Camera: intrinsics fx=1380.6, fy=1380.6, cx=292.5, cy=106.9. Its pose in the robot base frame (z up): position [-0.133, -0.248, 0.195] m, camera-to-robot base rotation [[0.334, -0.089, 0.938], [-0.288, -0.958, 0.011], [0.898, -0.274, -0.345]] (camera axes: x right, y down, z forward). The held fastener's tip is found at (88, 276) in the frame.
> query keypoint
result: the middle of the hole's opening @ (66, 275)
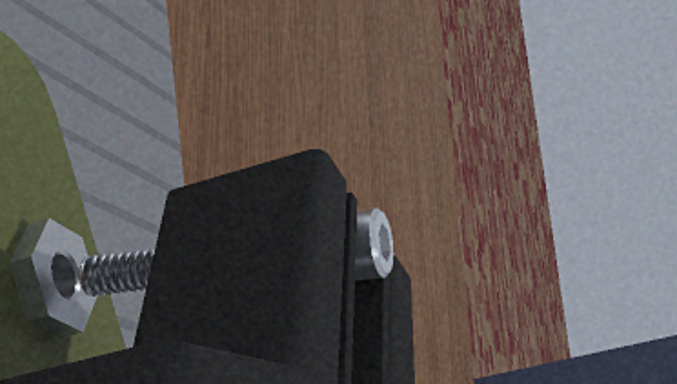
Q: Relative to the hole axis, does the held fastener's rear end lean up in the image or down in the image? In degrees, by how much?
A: 8° down

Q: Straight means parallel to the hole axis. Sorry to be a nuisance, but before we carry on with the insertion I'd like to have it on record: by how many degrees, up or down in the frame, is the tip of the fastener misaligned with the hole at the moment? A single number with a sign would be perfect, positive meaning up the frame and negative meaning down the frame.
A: +8°

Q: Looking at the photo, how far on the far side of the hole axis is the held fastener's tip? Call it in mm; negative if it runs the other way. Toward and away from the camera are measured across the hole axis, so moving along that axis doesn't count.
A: -0.5

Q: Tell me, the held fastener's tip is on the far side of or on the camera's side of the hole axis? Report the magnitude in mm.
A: 0.5 mm to the camera's side

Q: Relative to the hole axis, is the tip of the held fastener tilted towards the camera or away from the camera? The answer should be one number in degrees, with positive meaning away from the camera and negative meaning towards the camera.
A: -2

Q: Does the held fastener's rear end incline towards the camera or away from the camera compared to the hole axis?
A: Away

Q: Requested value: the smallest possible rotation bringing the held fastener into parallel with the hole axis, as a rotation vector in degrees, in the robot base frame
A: [-8, -1, 0]
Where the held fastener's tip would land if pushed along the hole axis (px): (65, 282)
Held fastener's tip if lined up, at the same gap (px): (88, 268)
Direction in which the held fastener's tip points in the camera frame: [-0.94, 0.14, 0.32]

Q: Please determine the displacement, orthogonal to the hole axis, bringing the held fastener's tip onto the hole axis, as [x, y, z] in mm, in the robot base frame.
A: [0.6, 0.6, 0.0]
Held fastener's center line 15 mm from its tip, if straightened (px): (226, 238)
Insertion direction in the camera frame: [-0.90, 0.27, 0.35]
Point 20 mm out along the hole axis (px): (249, 224)

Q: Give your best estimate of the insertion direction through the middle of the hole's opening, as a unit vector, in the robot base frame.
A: [0.00, 0.00, -1.00]
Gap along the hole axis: 2.6 mm
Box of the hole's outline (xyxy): [53, 253, 78, 297]
